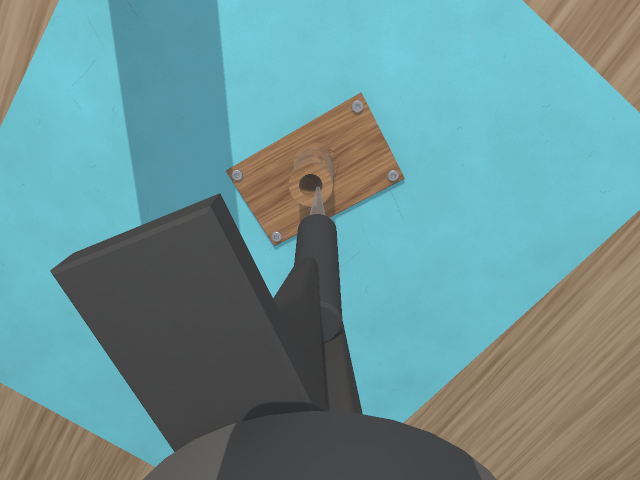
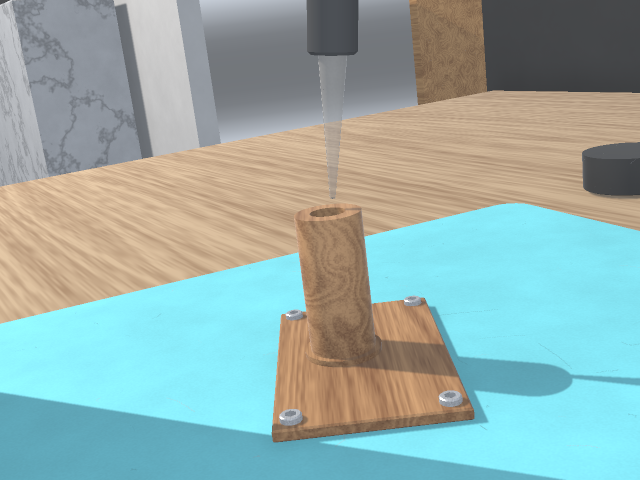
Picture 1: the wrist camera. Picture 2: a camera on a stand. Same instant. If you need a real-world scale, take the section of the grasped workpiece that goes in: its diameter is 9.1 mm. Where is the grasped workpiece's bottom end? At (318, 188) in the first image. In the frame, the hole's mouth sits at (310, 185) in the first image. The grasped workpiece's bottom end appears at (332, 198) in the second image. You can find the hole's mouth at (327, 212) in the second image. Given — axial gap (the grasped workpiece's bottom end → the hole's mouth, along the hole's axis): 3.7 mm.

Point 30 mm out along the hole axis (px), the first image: (306, 203)
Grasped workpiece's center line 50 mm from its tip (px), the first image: (317, 235)
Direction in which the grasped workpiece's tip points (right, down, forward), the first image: [0.00, -0.47, 0.88]
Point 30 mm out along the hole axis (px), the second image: (316, 119)
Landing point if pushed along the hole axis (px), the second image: (333, 209)
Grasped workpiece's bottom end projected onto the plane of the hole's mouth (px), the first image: (318, 186)
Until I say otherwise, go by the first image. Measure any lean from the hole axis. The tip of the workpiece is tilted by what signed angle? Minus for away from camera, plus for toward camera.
+6°
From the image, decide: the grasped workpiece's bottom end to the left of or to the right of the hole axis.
Right
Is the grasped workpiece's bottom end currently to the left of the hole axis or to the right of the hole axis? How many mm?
Right, 3.8 mm
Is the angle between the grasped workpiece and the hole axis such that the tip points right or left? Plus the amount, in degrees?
Left, 3°
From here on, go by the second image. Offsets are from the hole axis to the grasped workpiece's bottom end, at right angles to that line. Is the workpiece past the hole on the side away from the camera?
Yes
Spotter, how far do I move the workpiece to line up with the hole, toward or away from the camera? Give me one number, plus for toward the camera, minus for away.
+3.2 mm
